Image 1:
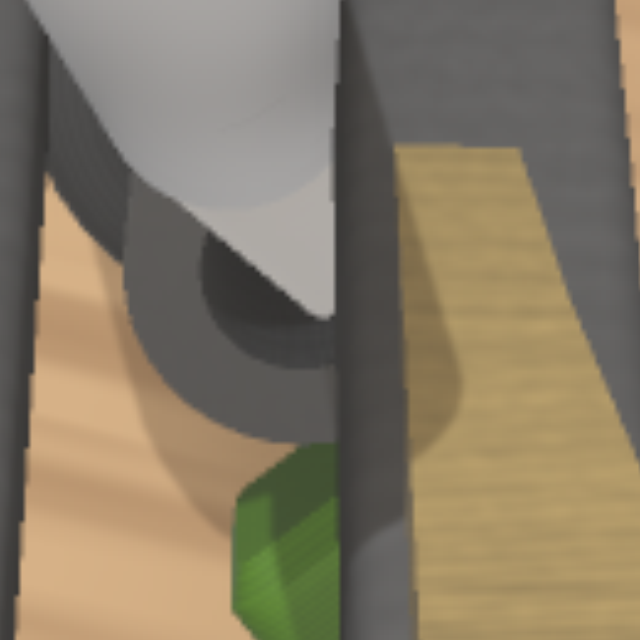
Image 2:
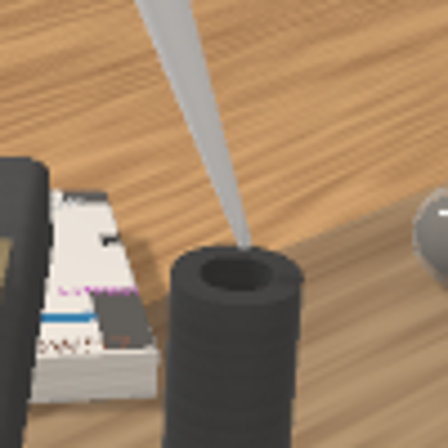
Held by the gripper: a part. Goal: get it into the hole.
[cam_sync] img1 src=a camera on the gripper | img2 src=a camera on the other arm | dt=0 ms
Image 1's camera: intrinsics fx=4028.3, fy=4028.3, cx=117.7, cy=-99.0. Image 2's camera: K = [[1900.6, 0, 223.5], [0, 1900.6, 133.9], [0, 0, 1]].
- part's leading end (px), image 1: [322, 298]
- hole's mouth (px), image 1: [301, 269]
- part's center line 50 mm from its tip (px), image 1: [226, 70]
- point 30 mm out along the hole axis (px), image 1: [319, 442]
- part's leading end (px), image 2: [245, 245]
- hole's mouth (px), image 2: [237, 273]
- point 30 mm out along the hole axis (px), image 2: [251, 39]
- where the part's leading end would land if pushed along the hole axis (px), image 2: [244, 272]
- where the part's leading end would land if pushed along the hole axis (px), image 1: [320, 281]

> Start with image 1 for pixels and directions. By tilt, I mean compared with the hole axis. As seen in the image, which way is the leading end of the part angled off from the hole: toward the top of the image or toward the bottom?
bottom

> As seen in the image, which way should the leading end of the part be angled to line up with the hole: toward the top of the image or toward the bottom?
top

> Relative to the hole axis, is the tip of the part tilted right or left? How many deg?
right, 5°

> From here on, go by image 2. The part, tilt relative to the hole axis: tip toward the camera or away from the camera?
toward

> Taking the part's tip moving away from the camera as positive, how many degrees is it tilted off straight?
-6°
